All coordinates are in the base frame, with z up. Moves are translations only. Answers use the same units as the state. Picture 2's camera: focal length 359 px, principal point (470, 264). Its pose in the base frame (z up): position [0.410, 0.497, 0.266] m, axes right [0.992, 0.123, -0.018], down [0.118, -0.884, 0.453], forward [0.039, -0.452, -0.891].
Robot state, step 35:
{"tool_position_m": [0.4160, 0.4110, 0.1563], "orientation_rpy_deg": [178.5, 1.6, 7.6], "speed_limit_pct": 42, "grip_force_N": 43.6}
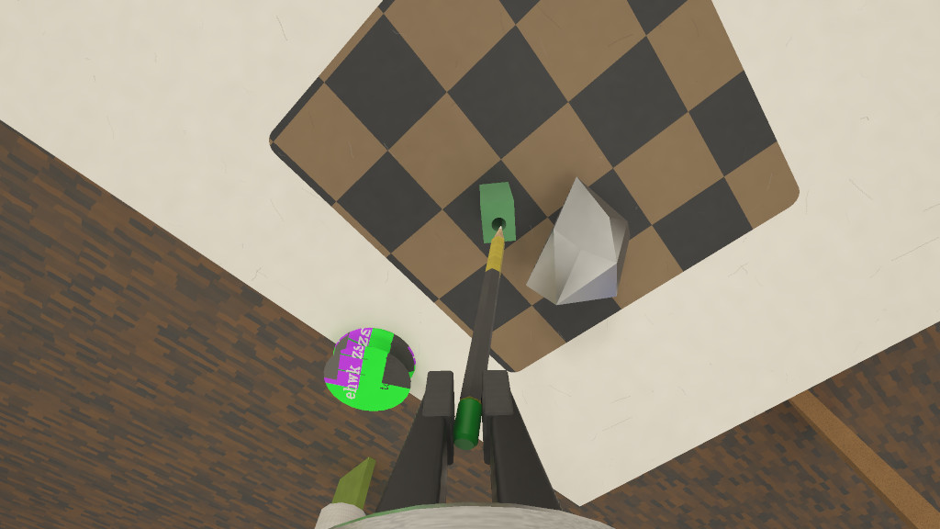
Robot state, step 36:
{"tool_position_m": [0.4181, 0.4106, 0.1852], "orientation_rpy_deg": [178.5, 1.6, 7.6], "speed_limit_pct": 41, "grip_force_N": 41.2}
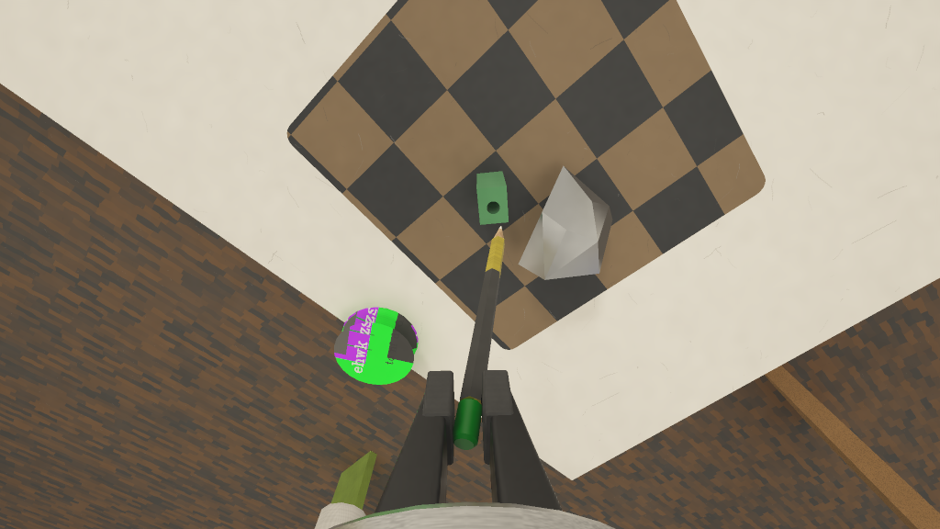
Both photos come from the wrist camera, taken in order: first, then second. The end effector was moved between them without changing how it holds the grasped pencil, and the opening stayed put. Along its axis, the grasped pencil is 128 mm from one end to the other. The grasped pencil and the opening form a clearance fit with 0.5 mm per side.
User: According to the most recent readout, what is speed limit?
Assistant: 41%

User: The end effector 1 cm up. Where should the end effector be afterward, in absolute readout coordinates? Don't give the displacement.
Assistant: [0.4181, 0.4106, 0.1952]
